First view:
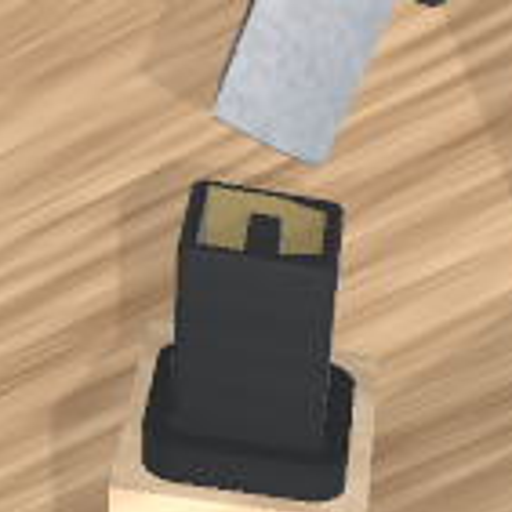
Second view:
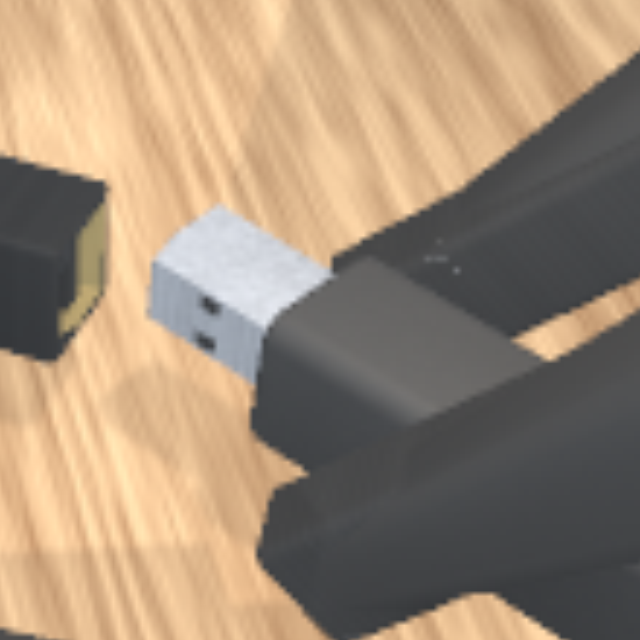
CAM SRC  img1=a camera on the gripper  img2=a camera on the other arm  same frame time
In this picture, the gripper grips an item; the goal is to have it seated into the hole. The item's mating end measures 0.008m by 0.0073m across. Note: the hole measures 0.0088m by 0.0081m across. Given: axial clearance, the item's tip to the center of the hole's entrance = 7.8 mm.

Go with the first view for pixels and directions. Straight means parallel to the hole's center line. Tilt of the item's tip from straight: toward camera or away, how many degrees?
Toward, 3°

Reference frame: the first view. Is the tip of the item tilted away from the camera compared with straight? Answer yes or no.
no
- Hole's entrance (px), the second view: (83, 274)

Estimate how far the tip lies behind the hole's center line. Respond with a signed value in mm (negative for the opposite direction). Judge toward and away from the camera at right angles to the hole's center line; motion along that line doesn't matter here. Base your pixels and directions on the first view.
-3.6

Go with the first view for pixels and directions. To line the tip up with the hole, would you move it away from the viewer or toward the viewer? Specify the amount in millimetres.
3.6 mm away
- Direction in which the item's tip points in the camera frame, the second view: [-0.66, -0.46, 0.60]
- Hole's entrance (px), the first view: (263, 223)
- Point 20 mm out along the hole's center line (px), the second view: (335, 344)
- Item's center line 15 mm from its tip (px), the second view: (340, 364)
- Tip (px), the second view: (180, 265)
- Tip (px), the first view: (269, 125)
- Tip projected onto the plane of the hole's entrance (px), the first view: (261, 247)

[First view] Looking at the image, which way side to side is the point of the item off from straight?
Left

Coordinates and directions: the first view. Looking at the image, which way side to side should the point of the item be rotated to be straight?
Right
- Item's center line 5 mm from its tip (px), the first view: (301, 49)
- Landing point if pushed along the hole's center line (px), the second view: (83, 238)

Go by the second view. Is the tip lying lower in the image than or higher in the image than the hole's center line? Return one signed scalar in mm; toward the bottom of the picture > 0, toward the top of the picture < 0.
-2.7

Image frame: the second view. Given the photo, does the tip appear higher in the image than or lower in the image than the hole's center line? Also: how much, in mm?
2.7 mm higher
